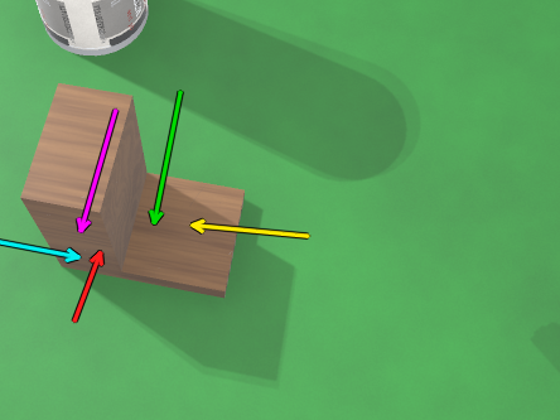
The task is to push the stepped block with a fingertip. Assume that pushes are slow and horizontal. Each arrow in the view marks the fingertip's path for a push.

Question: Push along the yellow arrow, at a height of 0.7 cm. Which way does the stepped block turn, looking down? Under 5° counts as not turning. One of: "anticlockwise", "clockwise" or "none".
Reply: none
